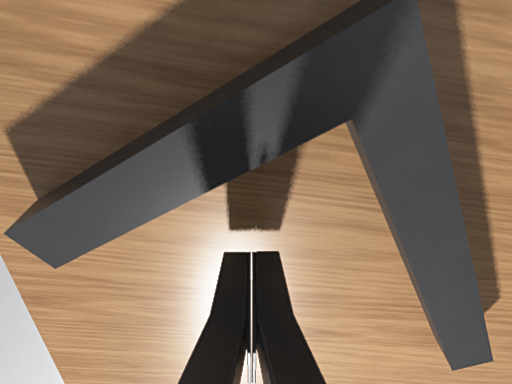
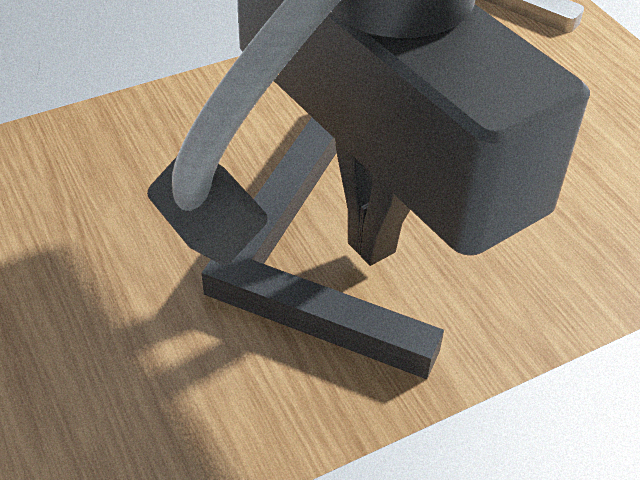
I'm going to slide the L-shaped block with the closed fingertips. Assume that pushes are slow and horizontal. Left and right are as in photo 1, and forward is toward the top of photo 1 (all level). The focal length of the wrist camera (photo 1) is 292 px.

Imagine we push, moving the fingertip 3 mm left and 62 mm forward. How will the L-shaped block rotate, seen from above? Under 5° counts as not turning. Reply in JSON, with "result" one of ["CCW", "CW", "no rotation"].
{"result": "CW"}

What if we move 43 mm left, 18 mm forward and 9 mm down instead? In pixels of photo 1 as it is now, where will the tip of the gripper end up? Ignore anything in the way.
[113, 208]

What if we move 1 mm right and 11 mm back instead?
[253, 288]
